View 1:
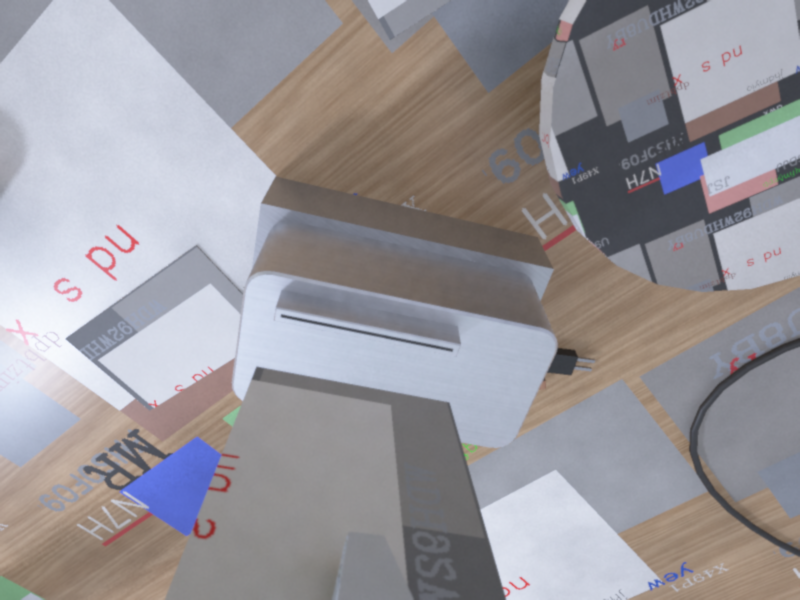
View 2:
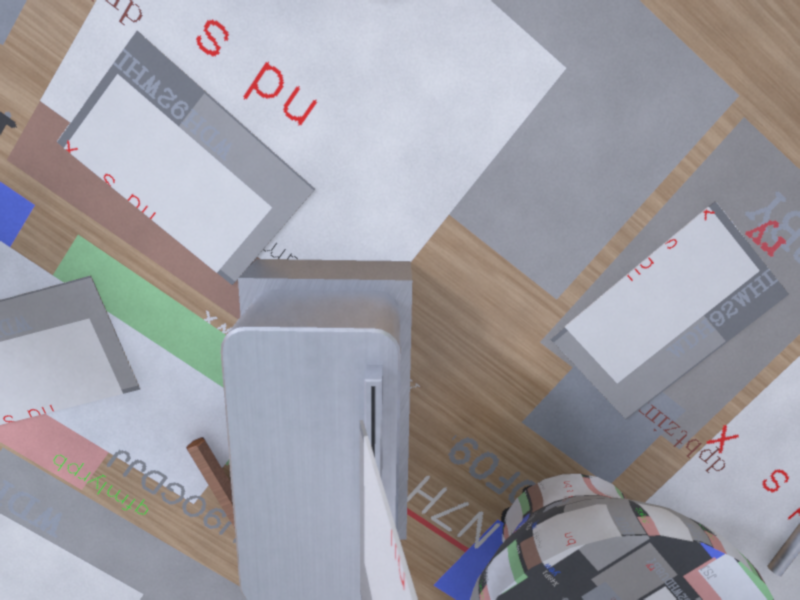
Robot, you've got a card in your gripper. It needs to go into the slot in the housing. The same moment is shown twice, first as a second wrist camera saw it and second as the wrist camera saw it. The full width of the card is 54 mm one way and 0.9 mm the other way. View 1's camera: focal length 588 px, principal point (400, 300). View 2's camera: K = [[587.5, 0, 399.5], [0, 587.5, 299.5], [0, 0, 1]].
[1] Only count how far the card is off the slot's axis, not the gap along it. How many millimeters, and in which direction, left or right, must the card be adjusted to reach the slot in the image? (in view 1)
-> 2.7 mm, right
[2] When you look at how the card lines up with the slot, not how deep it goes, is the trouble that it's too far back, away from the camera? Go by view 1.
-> Yes
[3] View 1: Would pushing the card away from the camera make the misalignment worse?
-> Yes
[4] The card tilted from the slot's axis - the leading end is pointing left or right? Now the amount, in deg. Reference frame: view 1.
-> 2° left
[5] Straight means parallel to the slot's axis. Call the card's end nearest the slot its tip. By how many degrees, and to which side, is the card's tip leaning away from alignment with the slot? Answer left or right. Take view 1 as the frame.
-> 2 degrees, left
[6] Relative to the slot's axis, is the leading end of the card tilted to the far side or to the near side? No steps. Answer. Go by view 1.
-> far side
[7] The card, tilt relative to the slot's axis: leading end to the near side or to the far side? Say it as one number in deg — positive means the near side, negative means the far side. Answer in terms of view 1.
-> -12
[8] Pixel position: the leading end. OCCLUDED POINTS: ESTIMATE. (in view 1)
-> (354, 385)
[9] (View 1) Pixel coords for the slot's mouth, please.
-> (368, 333)
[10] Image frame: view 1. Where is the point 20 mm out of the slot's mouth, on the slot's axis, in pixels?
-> (365, 373)
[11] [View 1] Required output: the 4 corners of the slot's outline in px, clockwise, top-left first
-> (284, 314), (450, 348), (449, 351), (283, 318)
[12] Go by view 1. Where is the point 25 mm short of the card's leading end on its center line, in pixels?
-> (353, 435)
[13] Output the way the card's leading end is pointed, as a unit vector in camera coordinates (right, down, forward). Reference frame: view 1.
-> [-0.06, -0.32, 0.94]
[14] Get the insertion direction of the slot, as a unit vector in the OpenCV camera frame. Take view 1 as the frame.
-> [-0.01, -0.51, 0.86]
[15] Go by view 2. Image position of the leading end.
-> (361, 510)
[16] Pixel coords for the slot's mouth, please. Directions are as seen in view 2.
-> (373, 467)
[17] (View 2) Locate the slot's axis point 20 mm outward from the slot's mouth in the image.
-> (370, 509)
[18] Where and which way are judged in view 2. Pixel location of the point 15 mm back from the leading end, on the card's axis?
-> (370, 549)
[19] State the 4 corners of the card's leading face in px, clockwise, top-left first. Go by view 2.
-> (359, 424), (362, 424), (363, 587), (360, 587)
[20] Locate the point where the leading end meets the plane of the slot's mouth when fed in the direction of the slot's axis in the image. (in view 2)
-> (365, 460)
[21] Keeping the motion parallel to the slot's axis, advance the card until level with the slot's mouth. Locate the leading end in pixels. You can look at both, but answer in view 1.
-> (359, 337)
